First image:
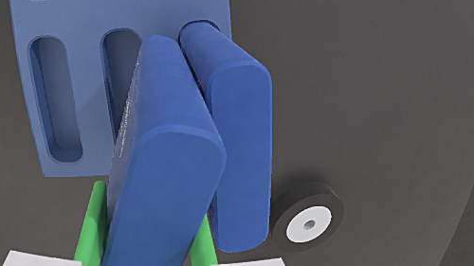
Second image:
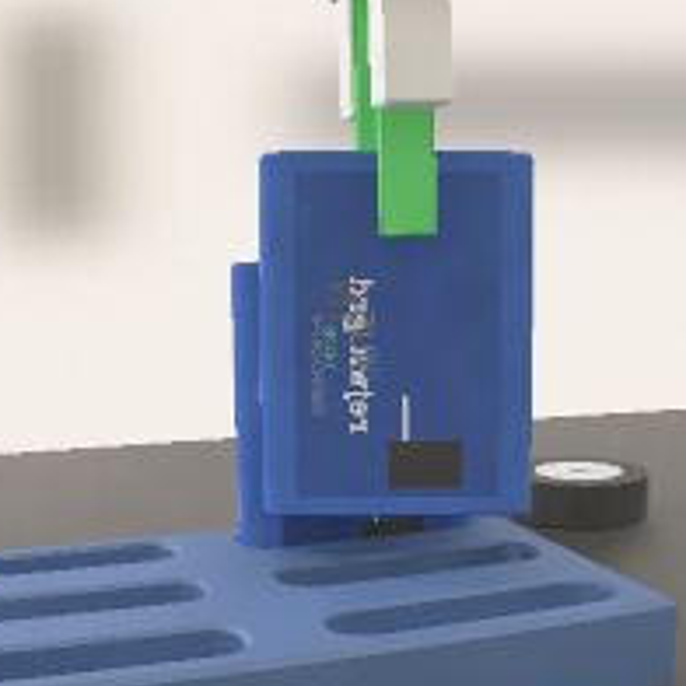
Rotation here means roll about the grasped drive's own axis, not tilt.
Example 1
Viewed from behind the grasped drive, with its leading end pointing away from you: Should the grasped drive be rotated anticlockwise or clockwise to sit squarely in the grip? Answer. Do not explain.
Anticlockwise

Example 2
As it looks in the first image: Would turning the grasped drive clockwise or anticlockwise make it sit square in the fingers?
Anticlockwise

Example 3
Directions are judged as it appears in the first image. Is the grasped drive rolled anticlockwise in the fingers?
No

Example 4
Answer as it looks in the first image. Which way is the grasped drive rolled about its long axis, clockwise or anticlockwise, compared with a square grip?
Clockwise
